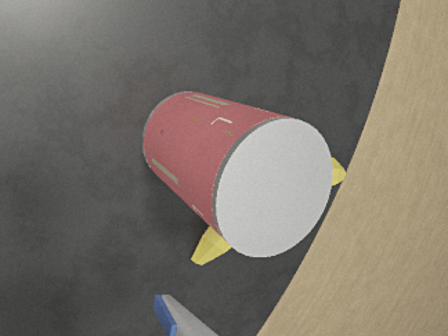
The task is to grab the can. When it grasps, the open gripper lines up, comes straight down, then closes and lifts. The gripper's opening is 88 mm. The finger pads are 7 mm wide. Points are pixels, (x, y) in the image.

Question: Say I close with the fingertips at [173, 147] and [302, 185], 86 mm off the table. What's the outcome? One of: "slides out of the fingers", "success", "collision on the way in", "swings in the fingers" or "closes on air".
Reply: success
